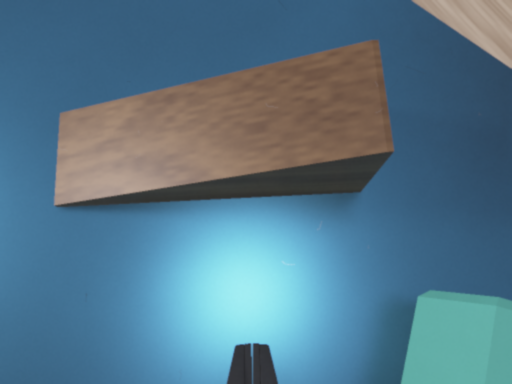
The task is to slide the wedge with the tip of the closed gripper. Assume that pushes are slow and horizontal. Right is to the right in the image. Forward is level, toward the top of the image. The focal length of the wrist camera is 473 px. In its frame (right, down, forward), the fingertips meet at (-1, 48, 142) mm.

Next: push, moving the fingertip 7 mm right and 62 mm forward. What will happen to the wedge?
It slides, and turns counterclockwise by about 5° (seen from above).
